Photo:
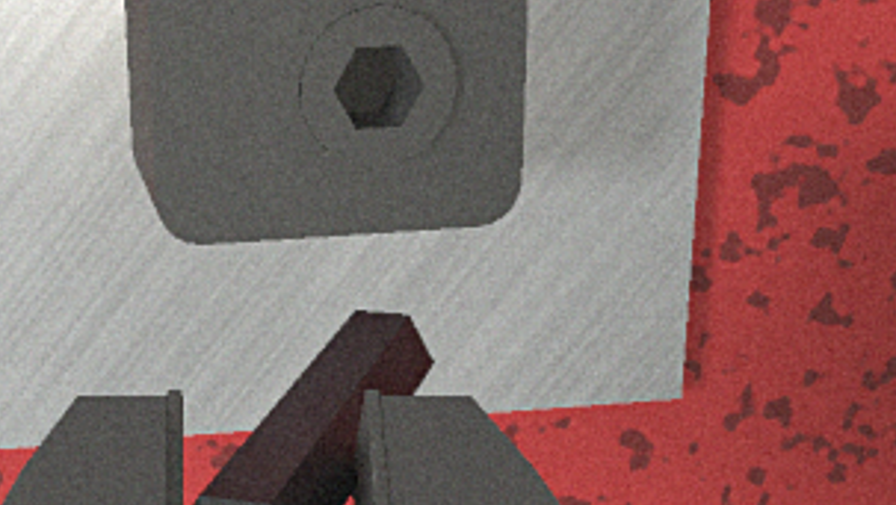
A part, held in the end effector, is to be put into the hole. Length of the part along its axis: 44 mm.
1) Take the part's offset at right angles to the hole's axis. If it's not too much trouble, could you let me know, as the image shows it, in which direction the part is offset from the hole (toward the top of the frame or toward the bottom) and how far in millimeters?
Toward the bottom of the frame, 17.4 mm

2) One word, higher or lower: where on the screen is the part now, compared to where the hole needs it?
lower

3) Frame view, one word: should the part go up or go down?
up

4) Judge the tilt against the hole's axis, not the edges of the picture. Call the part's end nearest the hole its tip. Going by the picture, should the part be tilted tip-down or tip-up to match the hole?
tip-down

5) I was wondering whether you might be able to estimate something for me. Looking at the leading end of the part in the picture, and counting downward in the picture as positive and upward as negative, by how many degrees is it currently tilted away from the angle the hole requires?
-2°

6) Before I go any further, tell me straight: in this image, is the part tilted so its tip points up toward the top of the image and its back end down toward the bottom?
Yes

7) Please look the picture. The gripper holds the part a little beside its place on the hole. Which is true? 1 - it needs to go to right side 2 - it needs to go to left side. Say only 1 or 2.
1

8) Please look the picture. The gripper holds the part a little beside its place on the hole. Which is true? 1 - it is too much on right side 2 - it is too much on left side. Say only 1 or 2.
2

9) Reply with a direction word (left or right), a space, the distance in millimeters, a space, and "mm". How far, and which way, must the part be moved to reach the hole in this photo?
right 8.6 mm

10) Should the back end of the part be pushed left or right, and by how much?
Right, 25°
